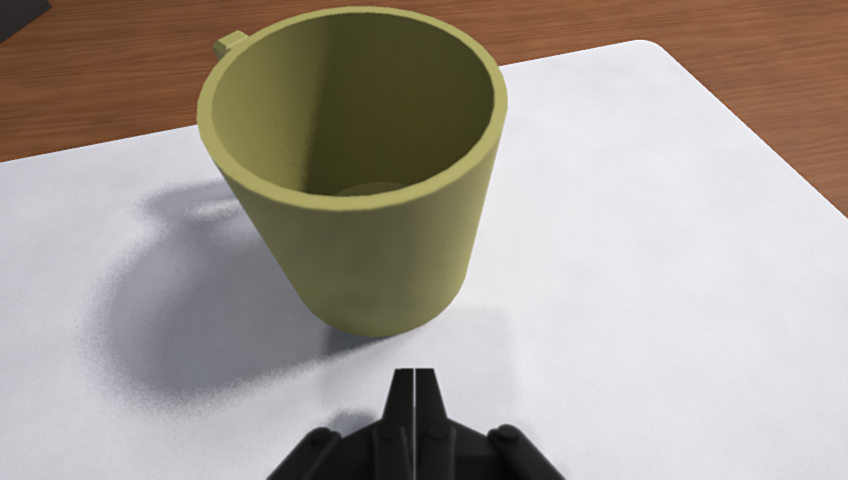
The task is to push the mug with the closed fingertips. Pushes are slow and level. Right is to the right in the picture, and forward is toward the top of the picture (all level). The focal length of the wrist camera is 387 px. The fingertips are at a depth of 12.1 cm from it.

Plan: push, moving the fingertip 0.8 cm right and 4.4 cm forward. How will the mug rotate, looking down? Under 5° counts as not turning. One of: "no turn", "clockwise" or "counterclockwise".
counterclockwise
